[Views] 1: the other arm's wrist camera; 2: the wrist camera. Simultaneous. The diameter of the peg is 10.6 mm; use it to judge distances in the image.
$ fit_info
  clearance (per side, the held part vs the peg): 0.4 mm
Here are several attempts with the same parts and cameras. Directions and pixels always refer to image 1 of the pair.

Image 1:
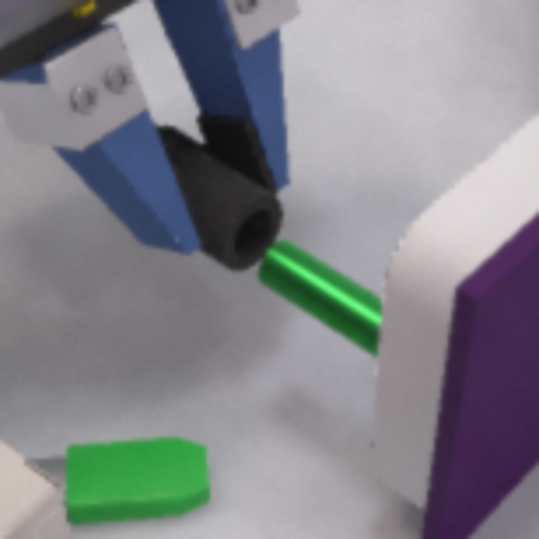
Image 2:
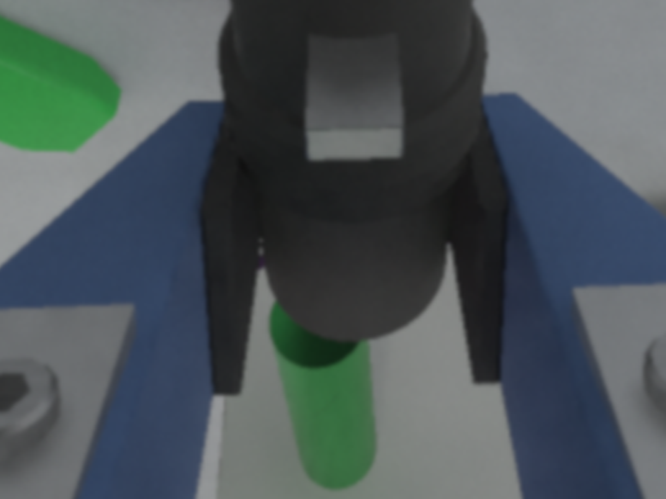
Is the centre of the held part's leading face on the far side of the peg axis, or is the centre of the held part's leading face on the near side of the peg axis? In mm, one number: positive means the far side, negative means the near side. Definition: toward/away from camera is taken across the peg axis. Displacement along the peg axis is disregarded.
4.1

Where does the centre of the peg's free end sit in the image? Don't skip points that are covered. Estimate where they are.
(275, 262)

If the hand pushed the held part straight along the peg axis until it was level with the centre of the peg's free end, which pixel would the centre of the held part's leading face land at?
(289, 256)

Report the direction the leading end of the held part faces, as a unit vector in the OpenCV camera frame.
[0.73, 0.51, -0.45]

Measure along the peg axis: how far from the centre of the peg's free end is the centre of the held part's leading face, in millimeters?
10.2 mm

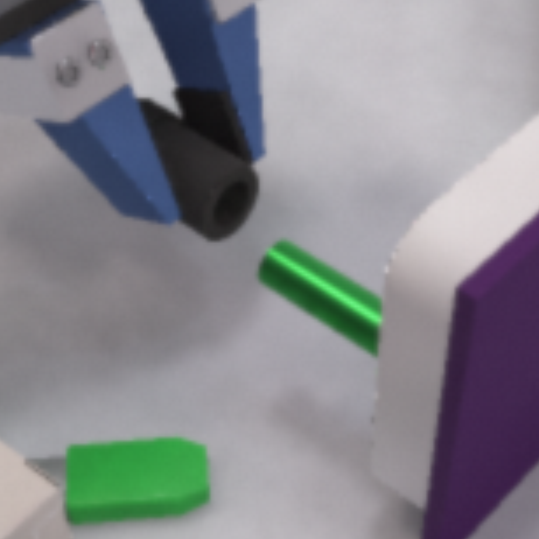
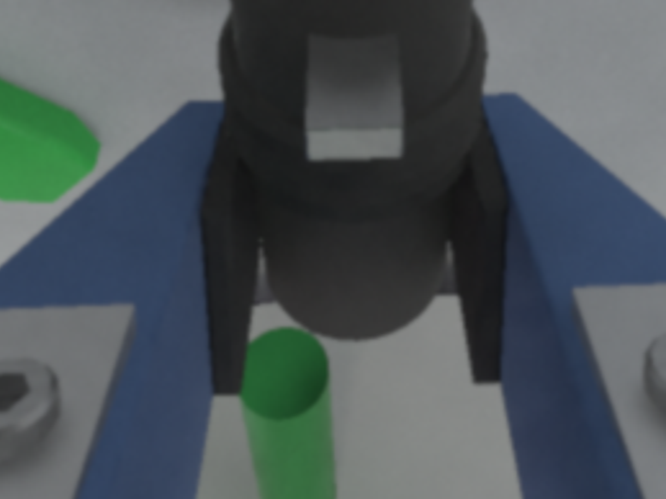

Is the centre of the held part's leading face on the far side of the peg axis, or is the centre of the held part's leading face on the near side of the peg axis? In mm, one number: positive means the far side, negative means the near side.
7.0

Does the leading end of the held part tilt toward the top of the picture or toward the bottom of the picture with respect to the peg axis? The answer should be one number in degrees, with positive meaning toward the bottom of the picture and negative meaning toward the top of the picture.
0

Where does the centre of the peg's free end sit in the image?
(275, 262)

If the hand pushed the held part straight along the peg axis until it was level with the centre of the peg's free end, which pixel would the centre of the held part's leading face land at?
(302, 248)

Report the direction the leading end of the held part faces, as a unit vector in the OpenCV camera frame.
[0.76, 0.51, -0.40]

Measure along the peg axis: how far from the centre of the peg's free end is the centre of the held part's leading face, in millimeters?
20.4 mm

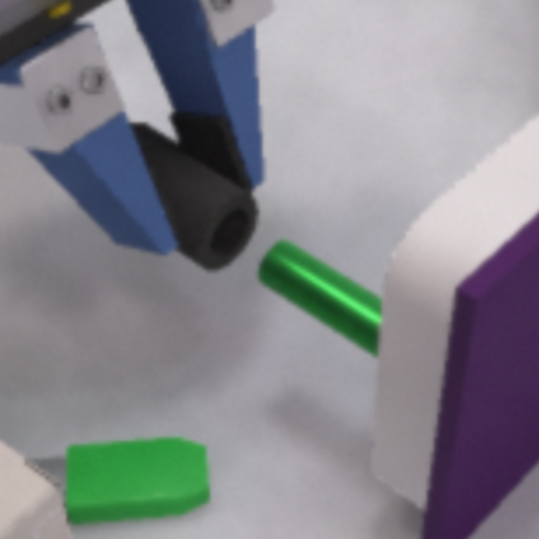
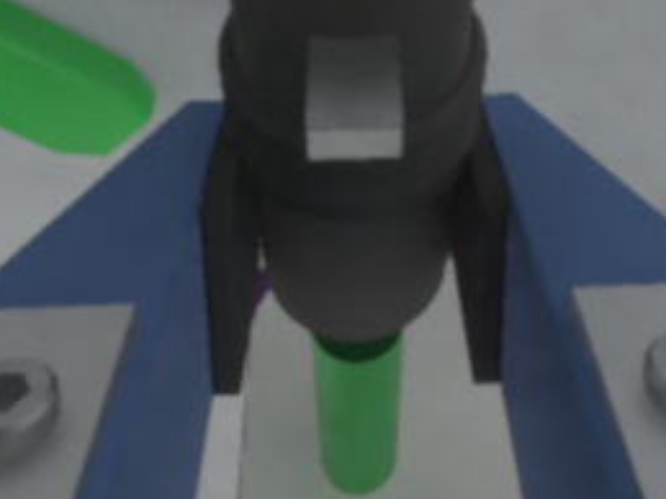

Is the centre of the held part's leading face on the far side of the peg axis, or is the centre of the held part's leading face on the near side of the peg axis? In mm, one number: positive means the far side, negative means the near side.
0.0

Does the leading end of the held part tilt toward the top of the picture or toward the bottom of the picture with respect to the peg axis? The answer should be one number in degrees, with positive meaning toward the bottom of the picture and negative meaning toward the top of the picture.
0

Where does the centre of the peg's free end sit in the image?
(275, 262)

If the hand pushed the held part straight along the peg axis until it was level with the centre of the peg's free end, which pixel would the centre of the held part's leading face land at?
(275, 262)

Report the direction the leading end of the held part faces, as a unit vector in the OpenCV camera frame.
[0.76, 0.51, -0.40]

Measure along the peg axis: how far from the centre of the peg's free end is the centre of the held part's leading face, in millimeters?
12.8 mm

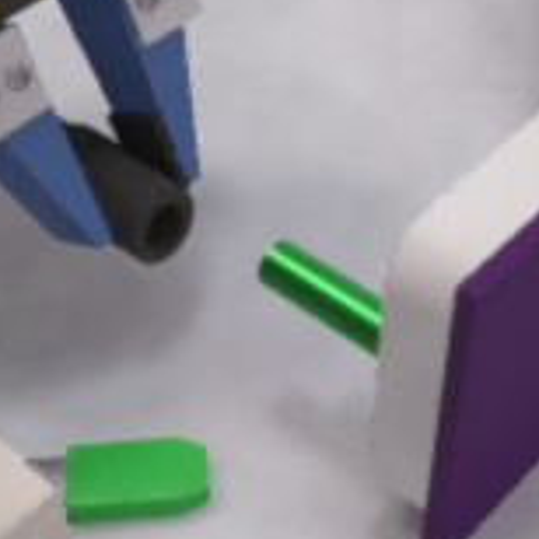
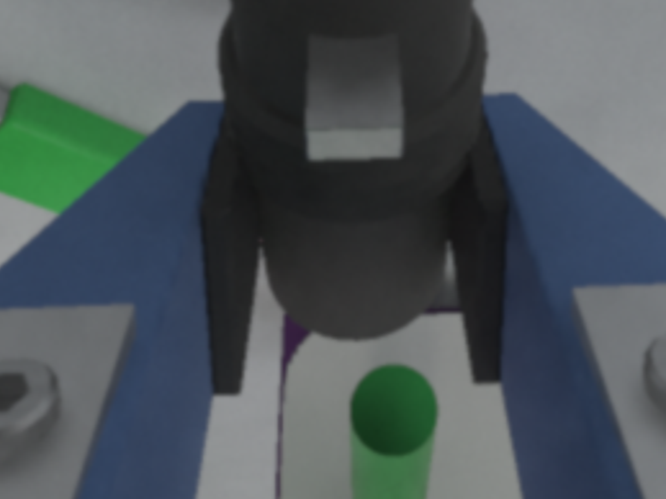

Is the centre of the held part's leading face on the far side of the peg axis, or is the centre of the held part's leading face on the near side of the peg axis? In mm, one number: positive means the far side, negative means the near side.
1.7

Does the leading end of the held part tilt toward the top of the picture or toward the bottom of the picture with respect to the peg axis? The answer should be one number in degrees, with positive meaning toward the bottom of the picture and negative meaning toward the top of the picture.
-1

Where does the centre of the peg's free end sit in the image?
(275, 262)

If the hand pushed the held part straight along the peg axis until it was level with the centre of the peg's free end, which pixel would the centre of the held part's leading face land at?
(262, 290)

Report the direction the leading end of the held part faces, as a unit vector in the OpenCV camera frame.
[0.76, 0.48, -0.44]

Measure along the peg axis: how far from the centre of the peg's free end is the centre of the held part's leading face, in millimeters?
28.3 mm
